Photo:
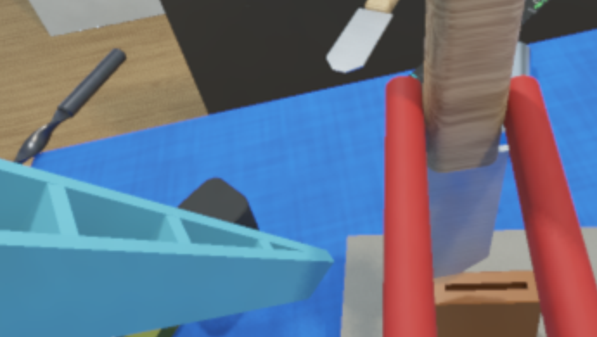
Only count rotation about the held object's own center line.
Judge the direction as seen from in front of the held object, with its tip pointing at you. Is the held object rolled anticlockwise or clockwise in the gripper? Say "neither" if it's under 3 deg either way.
Clockwise
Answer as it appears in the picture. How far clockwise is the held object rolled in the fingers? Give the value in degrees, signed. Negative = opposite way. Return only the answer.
-11
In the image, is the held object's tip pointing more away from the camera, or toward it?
Away
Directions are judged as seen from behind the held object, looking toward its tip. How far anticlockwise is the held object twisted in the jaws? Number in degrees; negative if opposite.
+11
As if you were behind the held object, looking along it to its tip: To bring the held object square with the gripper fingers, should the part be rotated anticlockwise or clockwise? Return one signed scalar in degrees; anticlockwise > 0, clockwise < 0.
-11
